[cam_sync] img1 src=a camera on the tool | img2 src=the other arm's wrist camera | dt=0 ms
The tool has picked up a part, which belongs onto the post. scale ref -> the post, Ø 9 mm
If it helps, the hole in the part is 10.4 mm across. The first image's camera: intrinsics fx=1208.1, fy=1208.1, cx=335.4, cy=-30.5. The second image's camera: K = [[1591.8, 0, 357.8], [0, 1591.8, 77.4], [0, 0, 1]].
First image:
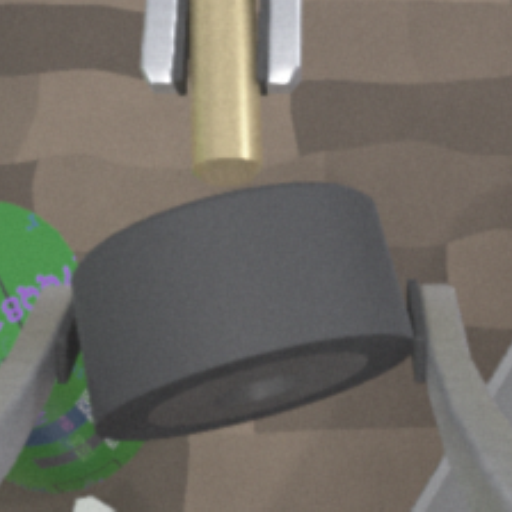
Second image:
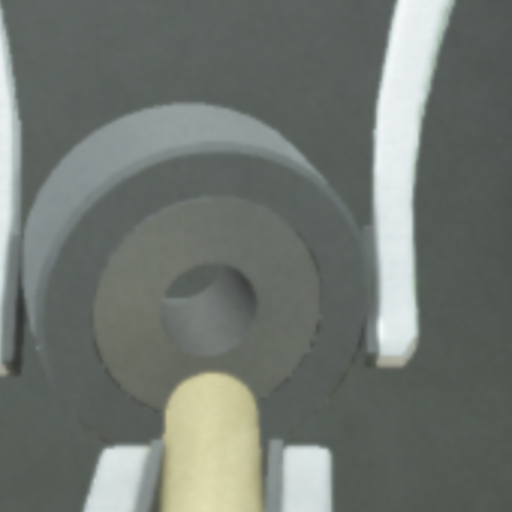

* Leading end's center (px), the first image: (225, 243)
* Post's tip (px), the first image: (227, 177)
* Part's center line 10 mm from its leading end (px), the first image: (244, 327)
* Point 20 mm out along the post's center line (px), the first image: (232, 339)
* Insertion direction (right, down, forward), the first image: [-0.07, -0.88, 0.47]
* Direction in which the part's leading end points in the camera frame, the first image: [-0.26, -0.84, 0.47]
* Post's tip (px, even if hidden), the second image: (211, 411)
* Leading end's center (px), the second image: (209, 309)
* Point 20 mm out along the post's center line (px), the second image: (210, 336)
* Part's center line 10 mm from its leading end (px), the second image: (191, 277)
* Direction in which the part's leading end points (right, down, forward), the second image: [0.28, 0.22, -0.93]
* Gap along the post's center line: 10.3 mm
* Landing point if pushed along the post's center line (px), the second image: (209, 347)
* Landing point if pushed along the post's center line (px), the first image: (223, 158)
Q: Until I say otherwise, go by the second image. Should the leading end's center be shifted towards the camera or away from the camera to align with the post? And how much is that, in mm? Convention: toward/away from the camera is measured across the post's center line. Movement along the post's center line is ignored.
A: 6.9 mm away
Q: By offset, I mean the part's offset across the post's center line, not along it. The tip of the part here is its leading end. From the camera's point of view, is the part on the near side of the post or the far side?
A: The near side.
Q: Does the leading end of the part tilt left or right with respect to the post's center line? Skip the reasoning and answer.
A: Right
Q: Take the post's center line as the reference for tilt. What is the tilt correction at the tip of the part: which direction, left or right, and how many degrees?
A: Left, 11°
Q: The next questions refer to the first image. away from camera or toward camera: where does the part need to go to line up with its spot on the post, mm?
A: away from camera, 6.9 mm
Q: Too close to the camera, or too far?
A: Too close.
